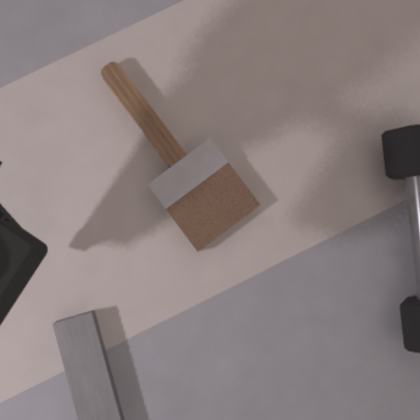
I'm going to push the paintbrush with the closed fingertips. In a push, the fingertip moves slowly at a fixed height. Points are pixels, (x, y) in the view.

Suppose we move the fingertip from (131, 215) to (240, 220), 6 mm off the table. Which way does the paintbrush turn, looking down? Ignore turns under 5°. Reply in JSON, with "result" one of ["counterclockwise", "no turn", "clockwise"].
{"result": "counterclockwise"}
